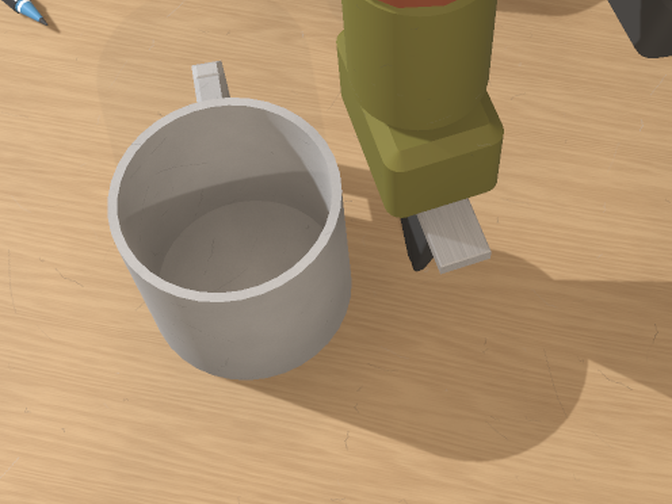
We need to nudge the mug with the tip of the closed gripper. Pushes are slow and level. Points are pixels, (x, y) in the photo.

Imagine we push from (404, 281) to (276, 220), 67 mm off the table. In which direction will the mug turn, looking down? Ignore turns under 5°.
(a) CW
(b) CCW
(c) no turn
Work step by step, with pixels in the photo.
In the photo, it goes mostly left.
The center of mass is at (239, 238). Projected to the push's height, it's at (226, 195).
The push's line passes through the center of mass.
Pushing left, through the center of mass, slides it with almost no turn.
Answer: c
